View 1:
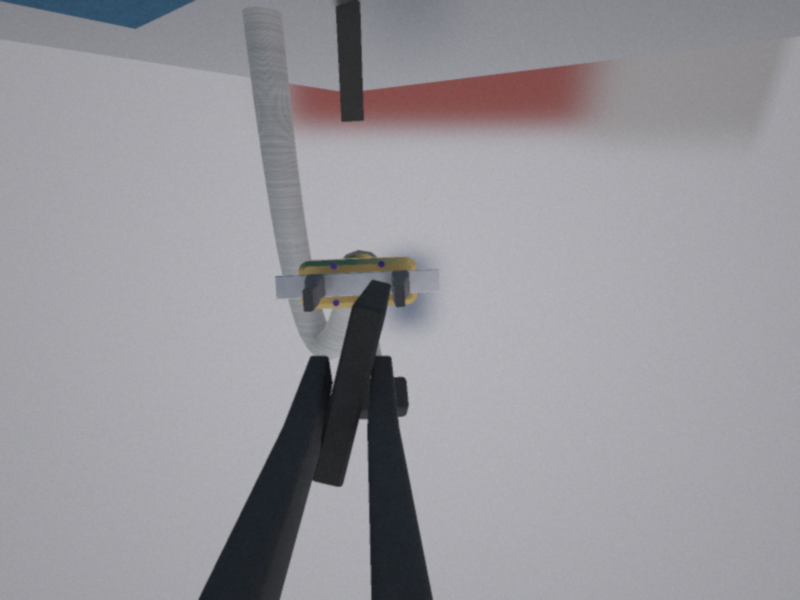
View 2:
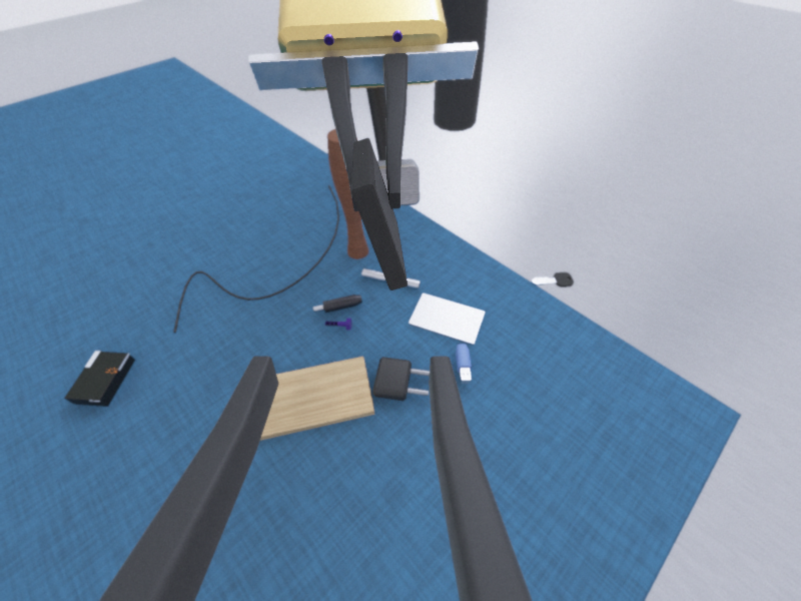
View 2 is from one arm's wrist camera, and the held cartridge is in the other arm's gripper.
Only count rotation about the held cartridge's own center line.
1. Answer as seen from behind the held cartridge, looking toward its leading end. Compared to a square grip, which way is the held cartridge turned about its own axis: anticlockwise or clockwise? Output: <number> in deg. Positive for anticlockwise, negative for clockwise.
-14

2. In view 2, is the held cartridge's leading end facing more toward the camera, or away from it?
toward
